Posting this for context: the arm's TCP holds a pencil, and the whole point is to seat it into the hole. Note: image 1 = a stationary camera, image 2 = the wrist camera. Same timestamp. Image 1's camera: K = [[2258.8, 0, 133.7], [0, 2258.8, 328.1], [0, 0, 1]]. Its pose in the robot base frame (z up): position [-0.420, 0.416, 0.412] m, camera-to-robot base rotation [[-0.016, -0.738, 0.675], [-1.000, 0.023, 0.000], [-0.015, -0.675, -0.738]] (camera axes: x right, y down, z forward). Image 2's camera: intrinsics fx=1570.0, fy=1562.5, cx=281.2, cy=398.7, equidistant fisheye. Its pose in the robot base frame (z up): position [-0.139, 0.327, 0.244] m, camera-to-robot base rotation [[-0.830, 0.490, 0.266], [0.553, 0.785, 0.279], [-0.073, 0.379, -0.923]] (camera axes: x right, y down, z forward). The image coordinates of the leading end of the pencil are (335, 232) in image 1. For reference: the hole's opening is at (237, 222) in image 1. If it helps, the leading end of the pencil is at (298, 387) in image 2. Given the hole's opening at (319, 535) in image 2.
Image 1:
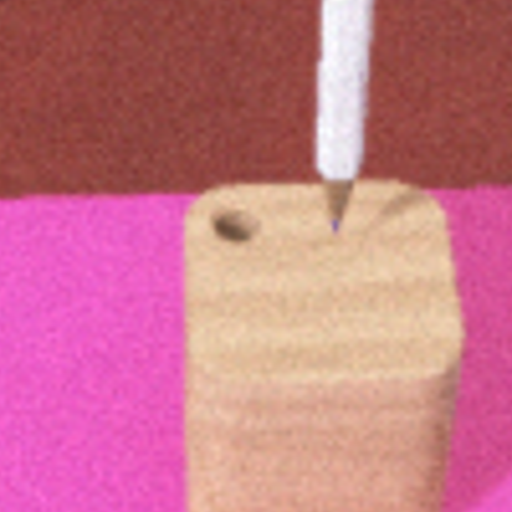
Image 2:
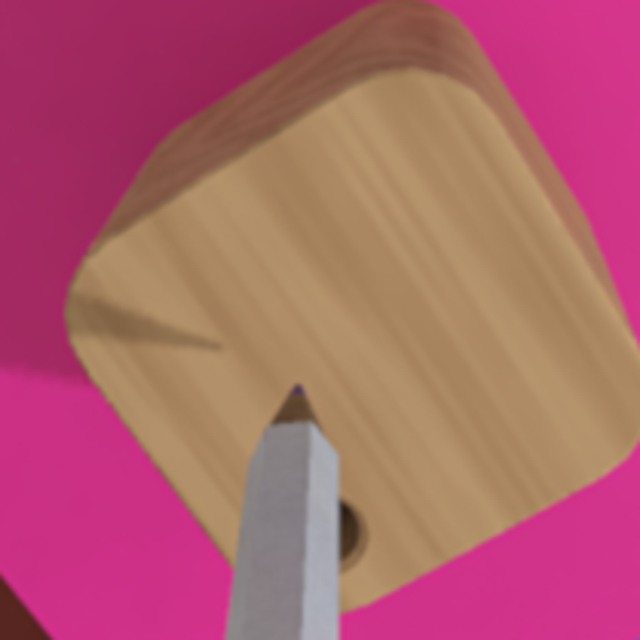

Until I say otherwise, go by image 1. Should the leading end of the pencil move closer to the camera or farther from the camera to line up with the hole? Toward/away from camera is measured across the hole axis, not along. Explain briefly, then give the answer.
Image 1: leading end at (335, 232), hole at (237, 222)
Image 2: leading end at (298, 387), hole at (319, 535)
Let g be the gap along the axis, d the offset away from image 1's camera, and s the offset to the right in image 1
s ≈ 20.2 mm
In image 1 it looks -1.5 mm out along the axis: 0.71 g + 0.71 d - 0.02 s = -1.5
In image 2 it looks -4.1 mm across the axis (right is positive): -0.84 d - 0.55 s = -4.1
Solving: g = 6.8 mm, d = -8.3 mm
Answer: Farther
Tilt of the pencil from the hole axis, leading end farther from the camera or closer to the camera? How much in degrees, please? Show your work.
Leading end at (335, 232)
50 mm back along its center line: (345, 50)
If it were straight, that would be at (348, 43)
The difference has a component of 6.5 px closer to the camera
At about 3.49 px/mm, that's 6.5 / 3.49 = 1.9 mm
Its back end leans asin(1.9 / 50) = 2° that way, so its leading end points farther from the camera
Answer: Farther, 2 degrees
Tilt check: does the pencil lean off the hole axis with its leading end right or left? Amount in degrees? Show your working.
Leading end at (335, 232)
50 mm back along its center line: (345, 50)
If it were straight, that would be at (348, 43)
The difference has a component of 3.2 px left
At about 5.36 px/mm, that's 3.2 / 5.36 = 0.6 mm
Its back end leans asin(0.6 / 50) = 1° that way, so its leading end points right
Answer: Right, 1 degree
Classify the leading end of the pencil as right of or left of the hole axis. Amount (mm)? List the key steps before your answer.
Leading end at (335, 232), hole at (237, 222)
Gap along the axis ≈ 6.7 mm
Pushed straight in, it lands at (333, 255)
Its miss has a component of 97.5 px right
Scale that way ≈ 4.83 px/mm
Offset = 97.5 / 4.83 = 20.2 mm
Answer: Right, 20.2 mm
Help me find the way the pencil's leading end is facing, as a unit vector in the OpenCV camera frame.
[0.03, 0.65, 0.76]
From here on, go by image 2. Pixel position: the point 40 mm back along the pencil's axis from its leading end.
(286, 556)
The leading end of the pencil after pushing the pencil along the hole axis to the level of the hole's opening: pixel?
(301, 365)
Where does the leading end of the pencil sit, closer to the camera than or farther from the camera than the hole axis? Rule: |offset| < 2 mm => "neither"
Closer
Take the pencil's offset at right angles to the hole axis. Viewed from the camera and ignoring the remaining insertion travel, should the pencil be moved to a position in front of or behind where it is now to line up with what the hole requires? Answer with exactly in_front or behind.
behind
